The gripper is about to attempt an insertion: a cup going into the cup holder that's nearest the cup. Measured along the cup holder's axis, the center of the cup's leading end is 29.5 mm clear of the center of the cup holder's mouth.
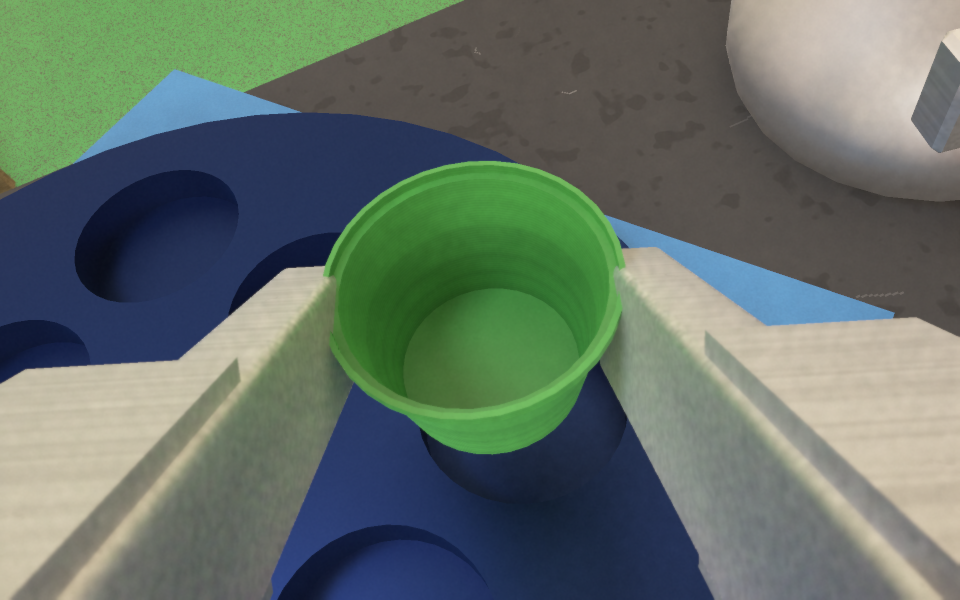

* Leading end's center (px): [490, 364]
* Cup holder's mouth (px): [520, 399]
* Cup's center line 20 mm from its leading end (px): [478, 314]
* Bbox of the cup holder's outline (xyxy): [417, 309, 628, 503]
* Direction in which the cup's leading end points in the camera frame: [0.12, 0.53, 0.84]
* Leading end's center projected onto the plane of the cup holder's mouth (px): [504, 423]
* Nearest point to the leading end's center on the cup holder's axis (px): [510, 337]
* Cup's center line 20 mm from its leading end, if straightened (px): [478, 312]

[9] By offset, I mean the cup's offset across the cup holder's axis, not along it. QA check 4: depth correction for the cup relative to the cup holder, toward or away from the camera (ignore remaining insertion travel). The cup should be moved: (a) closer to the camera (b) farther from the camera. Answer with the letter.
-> b

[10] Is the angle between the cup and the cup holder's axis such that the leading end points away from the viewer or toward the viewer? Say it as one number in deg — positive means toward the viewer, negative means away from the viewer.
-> -1

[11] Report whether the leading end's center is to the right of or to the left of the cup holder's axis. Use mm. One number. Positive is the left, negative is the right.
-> 5
